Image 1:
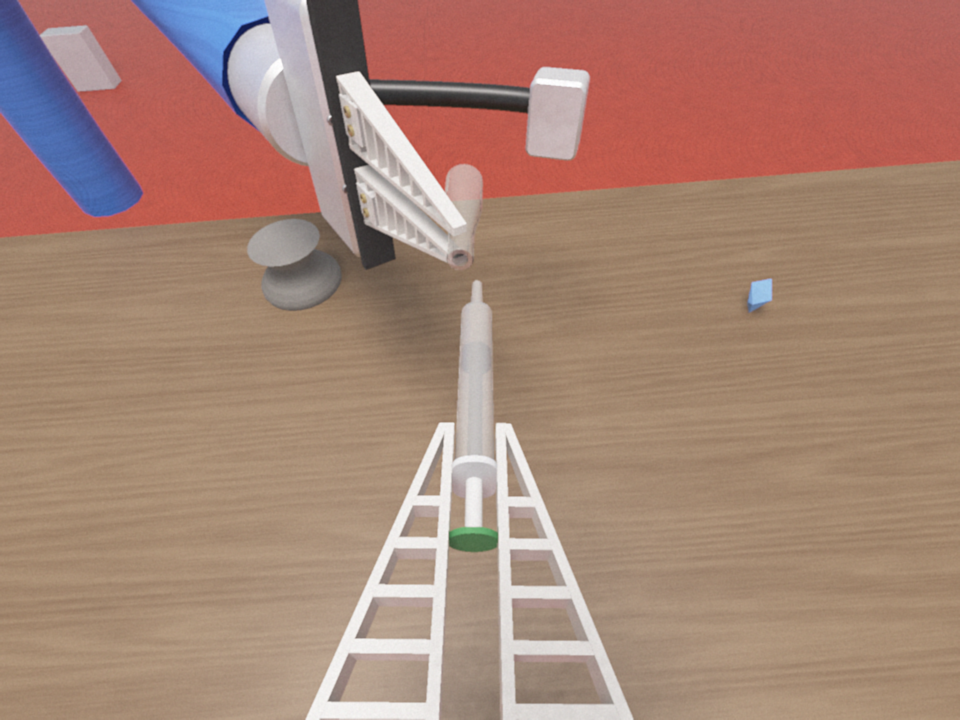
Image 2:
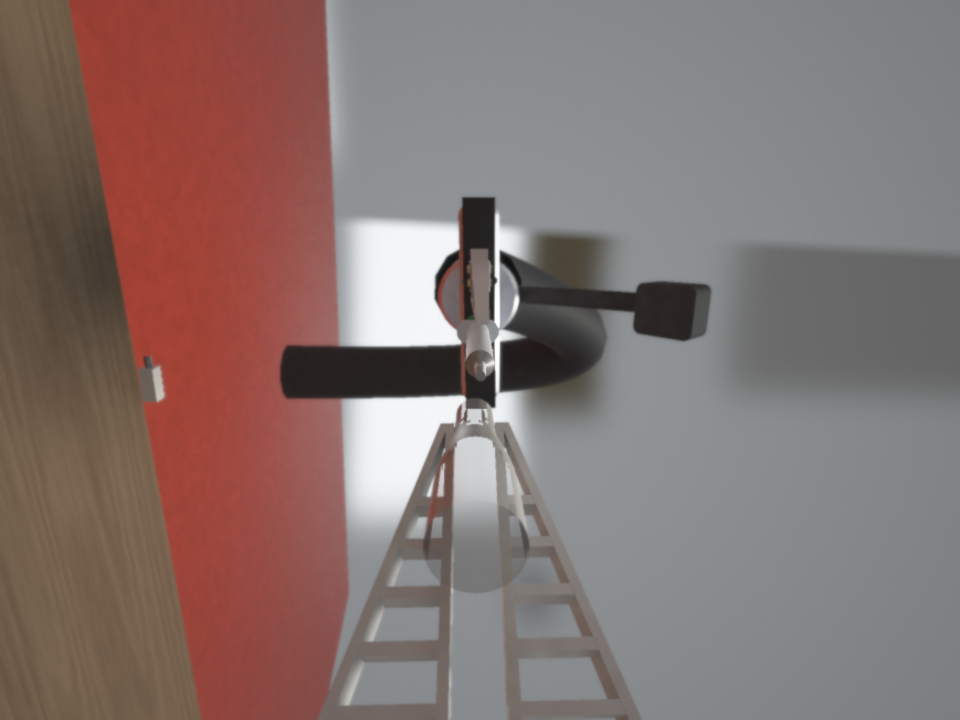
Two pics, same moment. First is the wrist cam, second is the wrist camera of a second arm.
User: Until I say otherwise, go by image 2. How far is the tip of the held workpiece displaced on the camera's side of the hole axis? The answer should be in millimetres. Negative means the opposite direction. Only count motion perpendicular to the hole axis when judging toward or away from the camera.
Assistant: +6.6
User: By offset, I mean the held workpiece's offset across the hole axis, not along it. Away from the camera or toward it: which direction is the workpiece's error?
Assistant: Toward the camera.
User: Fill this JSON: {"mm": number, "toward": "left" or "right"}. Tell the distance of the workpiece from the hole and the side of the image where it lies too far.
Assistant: {"mm": 2.3, "toward": "right"}
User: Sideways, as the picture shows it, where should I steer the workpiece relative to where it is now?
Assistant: Further left
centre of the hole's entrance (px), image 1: (460, 259)
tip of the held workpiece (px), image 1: (477, 284)
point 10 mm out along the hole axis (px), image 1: (459, 276)
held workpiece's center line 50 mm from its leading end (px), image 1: (475, 399)
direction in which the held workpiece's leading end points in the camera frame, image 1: [0.01, -0.75, 0.66]
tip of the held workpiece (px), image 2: (480, 376)
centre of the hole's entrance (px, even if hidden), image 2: (474, 415)
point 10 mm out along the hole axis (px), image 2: (474, 403)
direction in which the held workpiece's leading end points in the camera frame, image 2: [0.02, 0.25, -0.97]
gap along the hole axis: 16.6 mm
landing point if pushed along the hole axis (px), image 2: (481, 392)
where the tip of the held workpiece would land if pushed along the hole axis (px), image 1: (477, 255)
